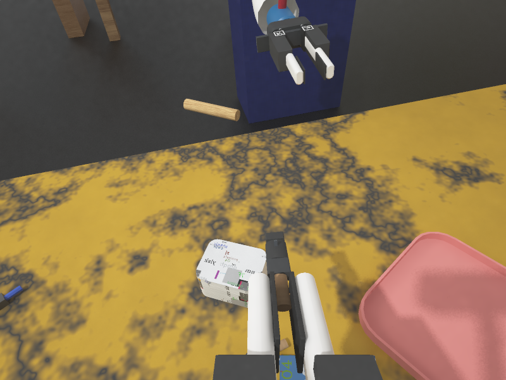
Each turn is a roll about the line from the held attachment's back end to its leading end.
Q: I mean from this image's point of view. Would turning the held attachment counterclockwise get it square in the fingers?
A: No
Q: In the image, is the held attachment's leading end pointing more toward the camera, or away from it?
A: Away
